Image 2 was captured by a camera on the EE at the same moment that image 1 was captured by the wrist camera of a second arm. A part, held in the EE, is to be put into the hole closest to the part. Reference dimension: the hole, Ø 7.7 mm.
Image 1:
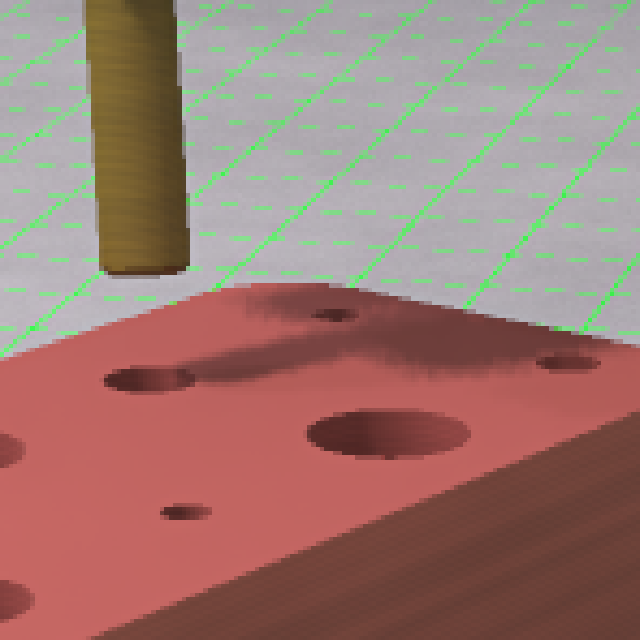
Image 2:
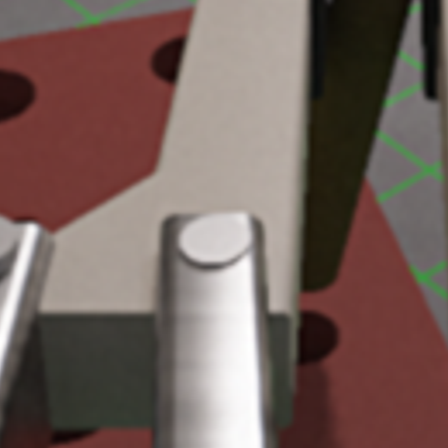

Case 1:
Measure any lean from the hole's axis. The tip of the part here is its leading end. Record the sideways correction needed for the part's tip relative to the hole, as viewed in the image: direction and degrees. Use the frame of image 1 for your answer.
Left, 2.4°

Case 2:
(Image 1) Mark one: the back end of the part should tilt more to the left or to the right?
right

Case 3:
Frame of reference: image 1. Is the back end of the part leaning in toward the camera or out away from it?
away

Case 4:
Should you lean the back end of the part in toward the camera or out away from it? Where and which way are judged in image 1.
toward
